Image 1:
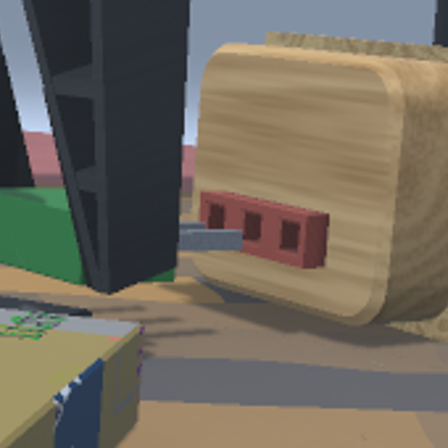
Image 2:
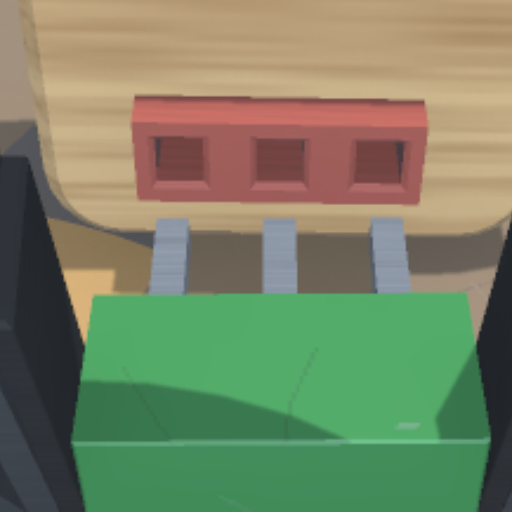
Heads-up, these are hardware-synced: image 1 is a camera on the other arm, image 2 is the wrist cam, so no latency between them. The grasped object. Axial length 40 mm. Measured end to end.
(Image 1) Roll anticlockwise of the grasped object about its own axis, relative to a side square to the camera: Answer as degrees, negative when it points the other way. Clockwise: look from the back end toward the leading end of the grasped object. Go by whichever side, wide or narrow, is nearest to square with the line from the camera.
-8
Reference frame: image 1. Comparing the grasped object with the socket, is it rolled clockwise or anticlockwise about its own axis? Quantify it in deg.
1° anticlockwise
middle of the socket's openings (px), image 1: (249, 228)
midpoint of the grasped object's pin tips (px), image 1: (199, 231)
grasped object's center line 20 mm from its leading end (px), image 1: (115, 233)
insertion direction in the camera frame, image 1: [0.77, -0.06, 0.64]
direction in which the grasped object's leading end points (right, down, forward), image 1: [0.77, -0.06, 0.64]
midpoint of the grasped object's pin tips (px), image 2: (279, 231)
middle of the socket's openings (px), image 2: (279, 165)
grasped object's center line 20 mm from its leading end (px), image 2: (280, 349)
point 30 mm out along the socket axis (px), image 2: (281, 328)
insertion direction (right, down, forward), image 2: [-0.01, -0.77, 0.64]
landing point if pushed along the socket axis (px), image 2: (279, 167)
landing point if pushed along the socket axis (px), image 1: (249, 230)
